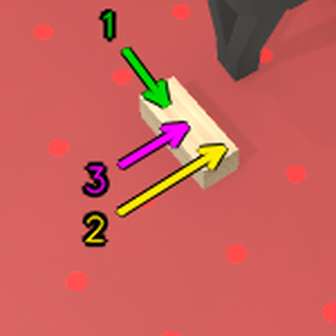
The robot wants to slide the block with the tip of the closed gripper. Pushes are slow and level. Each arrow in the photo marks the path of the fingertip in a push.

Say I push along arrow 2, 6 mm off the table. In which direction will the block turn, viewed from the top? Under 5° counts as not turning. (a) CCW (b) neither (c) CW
a
